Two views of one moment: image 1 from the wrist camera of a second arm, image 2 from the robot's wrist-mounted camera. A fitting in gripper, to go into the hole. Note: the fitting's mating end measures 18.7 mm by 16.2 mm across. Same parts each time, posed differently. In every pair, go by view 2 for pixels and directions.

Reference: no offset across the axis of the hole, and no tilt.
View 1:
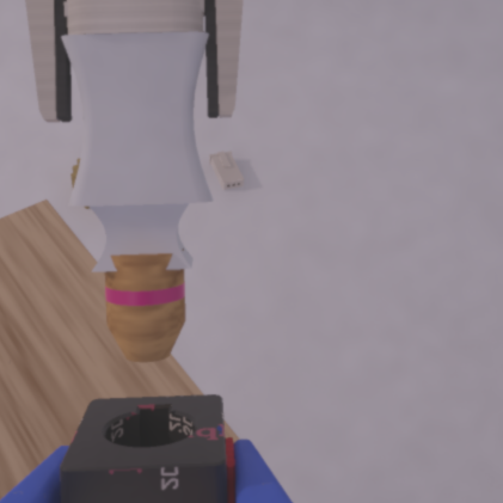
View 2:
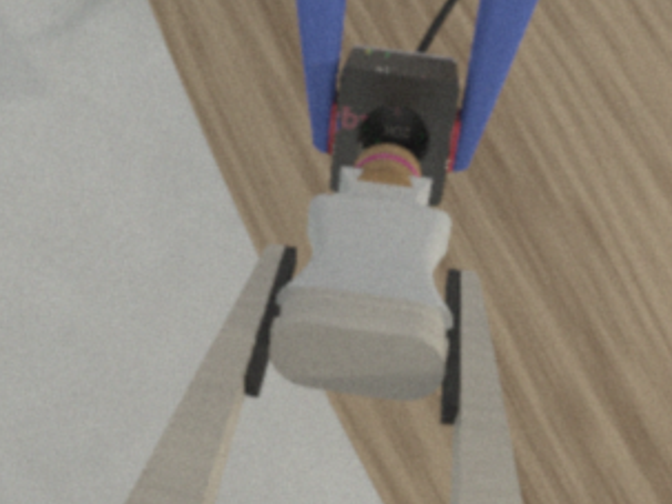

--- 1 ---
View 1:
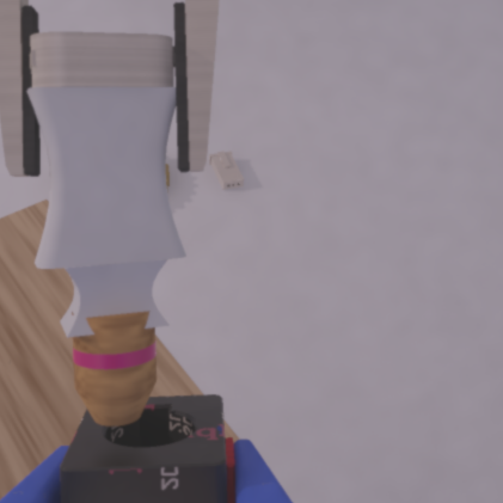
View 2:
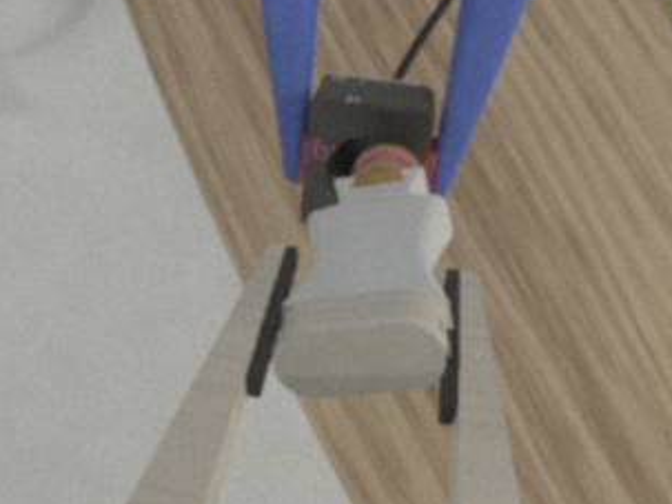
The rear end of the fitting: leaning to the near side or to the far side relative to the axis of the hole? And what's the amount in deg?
0 deg
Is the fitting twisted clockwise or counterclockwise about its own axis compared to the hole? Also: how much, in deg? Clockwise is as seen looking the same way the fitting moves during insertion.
Counterclockwise, 18 deg
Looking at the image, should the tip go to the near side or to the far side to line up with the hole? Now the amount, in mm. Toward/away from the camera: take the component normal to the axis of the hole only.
Far side, 5.6 mm
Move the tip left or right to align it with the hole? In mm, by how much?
Left, 5.6 mm
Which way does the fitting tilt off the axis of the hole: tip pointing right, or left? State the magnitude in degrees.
0 deg
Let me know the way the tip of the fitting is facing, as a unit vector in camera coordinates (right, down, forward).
[0.08, -0.34, 0.94]

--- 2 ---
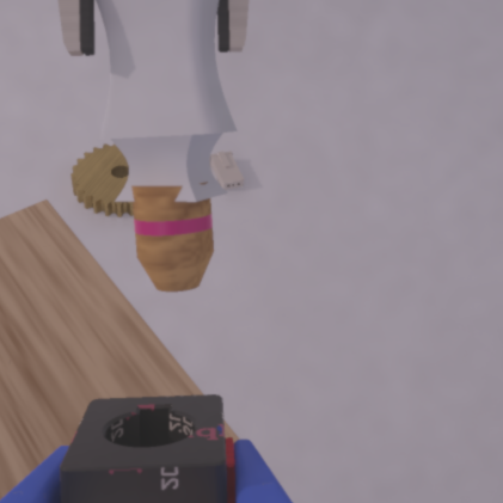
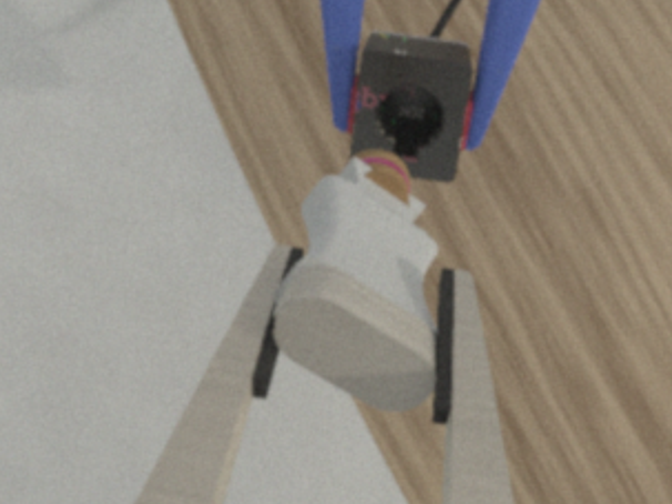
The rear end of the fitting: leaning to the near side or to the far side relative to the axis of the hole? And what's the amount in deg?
Near side, 2 deg
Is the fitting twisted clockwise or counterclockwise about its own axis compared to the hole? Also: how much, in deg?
Clockwise, 30 deg
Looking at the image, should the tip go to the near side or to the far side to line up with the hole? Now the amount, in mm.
Near side, 3.4 mm
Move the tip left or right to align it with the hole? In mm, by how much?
Right, 6.4 mm
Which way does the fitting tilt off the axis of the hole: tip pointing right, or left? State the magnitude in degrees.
Left, 2 deg
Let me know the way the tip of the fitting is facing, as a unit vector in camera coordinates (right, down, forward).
[0.04, -0.31, 0.95]

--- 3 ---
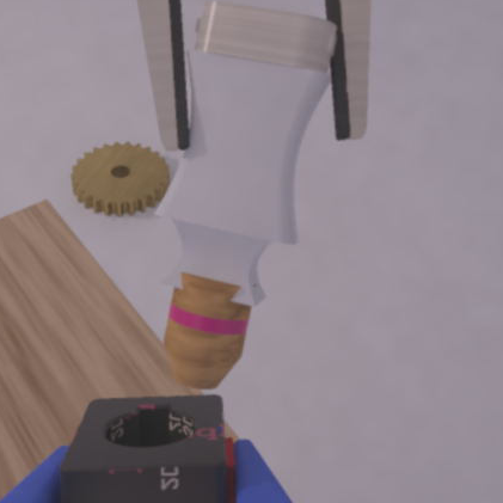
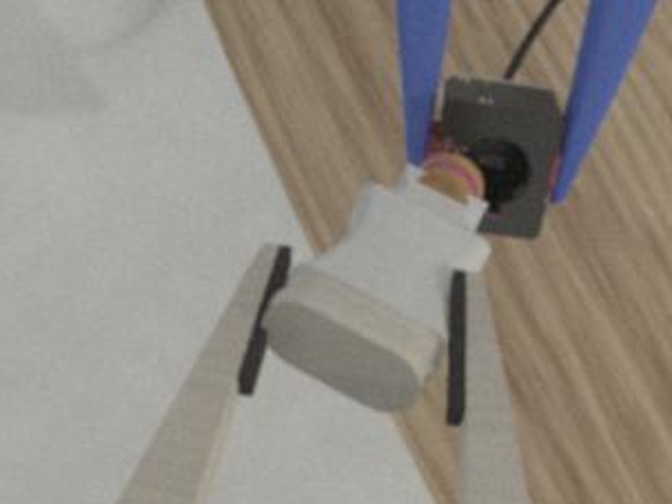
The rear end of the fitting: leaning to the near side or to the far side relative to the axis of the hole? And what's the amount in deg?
Near side, 2 deg
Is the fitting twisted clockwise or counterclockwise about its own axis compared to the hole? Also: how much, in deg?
Clockwise, 14 deg
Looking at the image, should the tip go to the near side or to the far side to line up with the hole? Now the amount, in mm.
Far side, 4.8 mm
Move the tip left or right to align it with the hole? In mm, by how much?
Right, 9.1 mm
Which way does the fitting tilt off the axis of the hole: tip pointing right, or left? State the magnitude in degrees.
Right, 13 deg
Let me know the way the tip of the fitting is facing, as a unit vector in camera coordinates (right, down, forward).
[0.34, -0.31, 0.89]

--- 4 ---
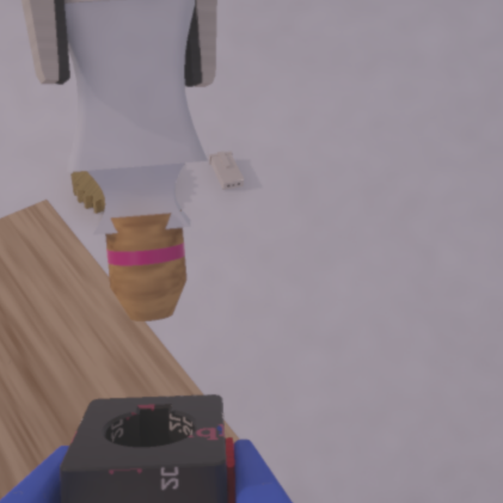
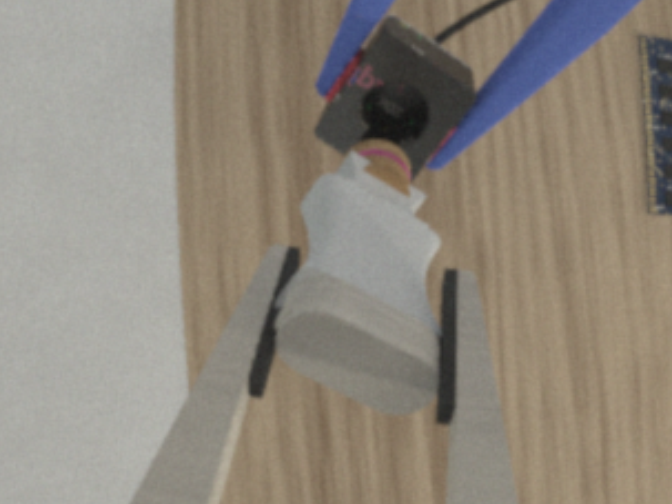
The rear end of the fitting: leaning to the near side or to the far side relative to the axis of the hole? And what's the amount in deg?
Far side, 1 deg
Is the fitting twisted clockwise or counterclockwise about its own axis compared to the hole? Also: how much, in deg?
Counterclockwise, 1 deg
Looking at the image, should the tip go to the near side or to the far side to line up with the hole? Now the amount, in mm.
Near side, 3.2 mm
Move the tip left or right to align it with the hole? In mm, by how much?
Right, 2.3 mm
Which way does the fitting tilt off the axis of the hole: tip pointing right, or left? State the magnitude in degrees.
Left, 3 deg
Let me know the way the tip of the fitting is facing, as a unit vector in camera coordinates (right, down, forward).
[0.04, -0.36, 0.93]

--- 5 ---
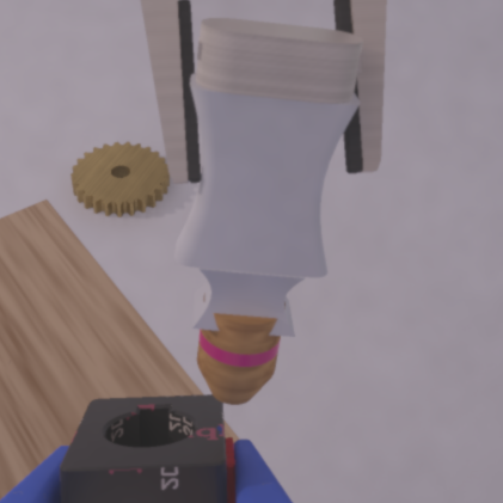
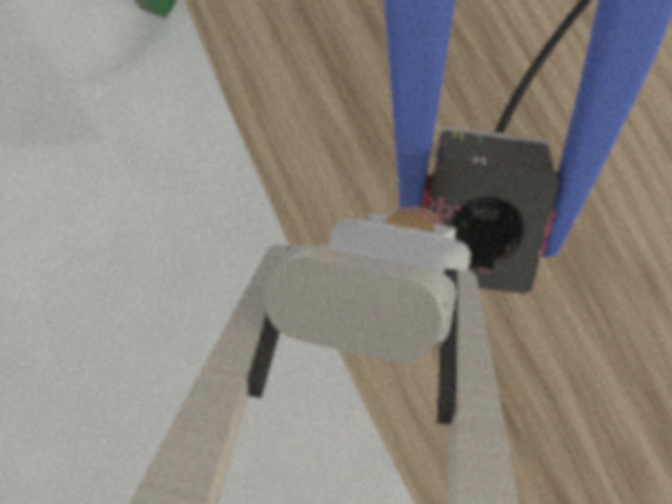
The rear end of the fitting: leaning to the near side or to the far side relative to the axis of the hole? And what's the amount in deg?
Near side, 21 deg
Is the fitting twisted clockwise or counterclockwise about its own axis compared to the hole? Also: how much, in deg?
0 deg
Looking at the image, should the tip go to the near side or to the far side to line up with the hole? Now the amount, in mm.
Far side, 1.7 mm
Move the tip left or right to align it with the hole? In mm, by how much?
Right, 17.1 mm
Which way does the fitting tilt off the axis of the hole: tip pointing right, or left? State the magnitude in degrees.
Right, 5 deg
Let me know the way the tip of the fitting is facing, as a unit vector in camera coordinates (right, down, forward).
[0.19, 0.02, 0.98]
